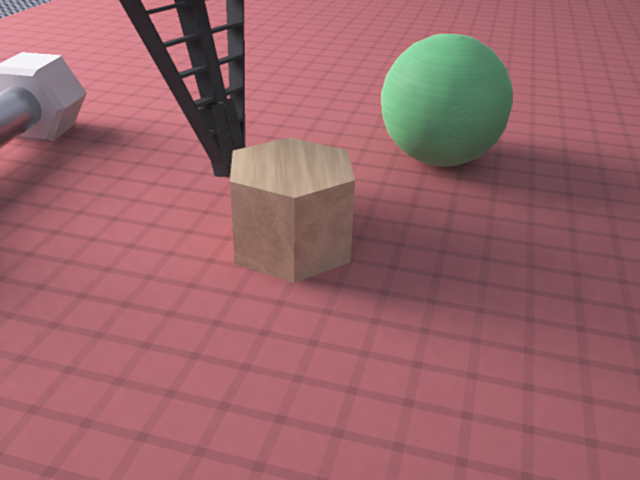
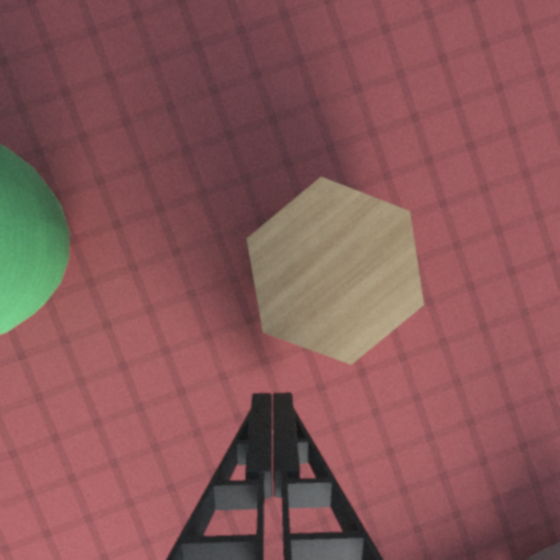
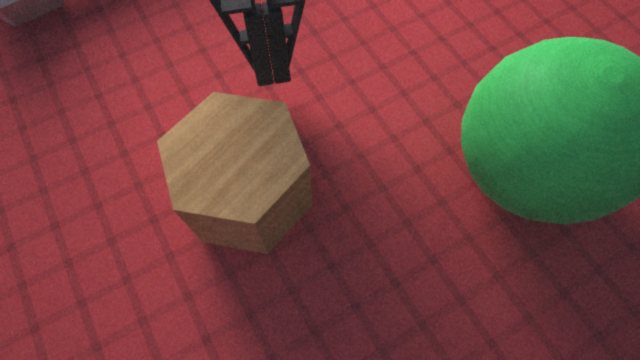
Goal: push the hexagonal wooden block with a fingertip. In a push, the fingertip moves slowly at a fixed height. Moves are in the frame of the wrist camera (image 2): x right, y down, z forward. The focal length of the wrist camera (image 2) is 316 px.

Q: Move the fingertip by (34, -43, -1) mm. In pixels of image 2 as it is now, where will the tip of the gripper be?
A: (358, 297)

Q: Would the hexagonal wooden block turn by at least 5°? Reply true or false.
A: true
